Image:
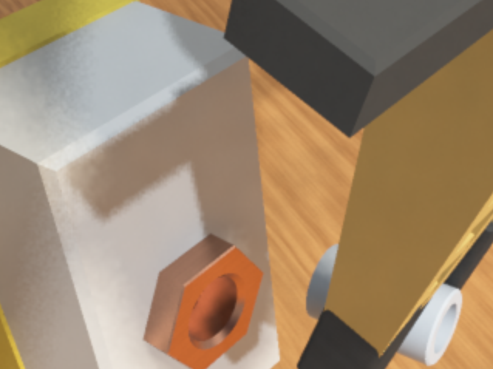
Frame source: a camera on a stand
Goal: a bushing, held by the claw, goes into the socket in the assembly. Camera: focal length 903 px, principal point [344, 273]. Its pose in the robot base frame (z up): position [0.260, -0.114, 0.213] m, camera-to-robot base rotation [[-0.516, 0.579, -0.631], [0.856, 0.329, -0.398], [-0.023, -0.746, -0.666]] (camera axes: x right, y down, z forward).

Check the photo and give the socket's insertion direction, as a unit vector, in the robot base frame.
[-0.10, -0.99, 0.00]
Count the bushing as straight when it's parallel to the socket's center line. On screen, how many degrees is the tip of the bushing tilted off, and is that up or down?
5°, down
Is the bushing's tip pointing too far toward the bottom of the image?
Yes
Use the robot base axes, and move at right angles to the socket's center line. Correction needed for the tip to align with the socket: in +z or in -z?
-z
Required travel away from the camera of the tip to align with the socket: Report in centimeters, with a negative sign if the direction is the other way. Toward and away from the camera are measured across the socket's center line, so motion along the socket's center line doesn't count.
2.96
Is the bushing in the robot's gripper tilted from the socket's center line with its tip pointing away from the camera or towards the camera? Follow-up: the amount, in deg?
towards, 6 degrees
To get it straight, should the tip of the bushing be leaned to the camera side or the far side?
Lean it 6° to the far side.
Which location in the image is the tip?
[326, 281]
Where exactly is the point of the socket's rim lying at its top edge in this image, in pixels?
[234, 280]
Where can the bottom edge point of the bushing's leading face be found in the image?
[310, 317]
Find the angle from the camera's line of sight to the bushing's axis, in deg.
68 degrees
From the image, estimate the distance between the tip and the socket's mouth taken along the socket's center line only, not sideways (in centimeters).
3.72 cm
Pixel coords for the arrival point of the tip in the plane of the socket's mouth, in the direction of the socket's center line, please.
[181, 209]
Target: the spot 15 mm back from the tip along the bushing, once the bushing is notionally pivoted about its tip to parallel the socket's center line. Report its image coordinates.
[393, 314]
